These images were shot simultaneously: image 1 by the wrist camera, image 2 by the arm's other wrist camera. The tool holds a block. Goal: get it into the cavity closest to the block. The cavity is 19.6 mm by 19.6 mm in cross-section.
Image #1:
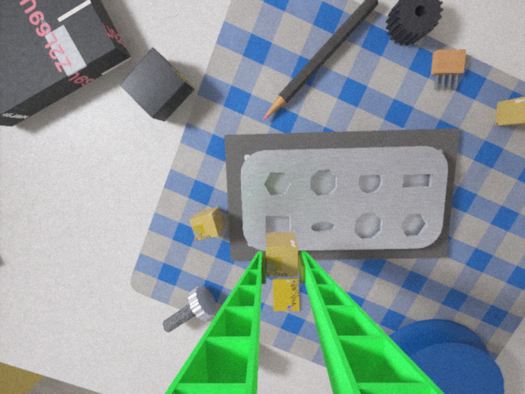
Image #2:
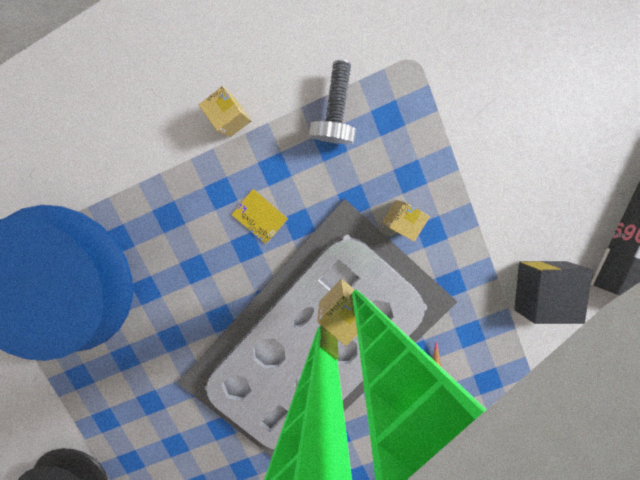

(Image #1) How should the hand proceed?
It's lined up and straight, so push it straight in.
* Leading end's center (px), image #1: [279, 245]
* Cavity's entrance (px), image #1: [277, 228]
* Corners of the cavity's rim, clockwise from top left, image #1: [265, 216], [289, 216], [289, 239], [266, 239]
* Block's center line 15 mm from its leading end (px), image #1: [281, 253]
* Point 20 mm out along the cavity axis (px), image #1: [278, 235]
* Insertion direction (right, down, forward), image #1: [0.02, -0.17, 0.98]
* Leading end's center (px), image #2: [342, 300]
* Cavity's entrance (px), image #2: [339, 279]
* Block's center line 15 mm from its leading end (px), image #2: [343, 311]
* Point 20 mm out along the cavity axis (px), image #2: [340, 288]
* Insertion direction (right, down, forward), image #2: [0.02, -0.17, 0.98]
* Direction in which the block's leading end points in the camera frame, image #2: [0.03, -0.17, 0.98]
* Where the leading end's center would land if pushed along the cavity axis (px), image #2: [339, 279]
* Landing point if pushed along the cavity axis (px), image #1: [277, 228]

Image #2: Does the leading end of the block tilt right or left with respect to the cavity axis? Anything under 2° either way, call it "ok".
ok
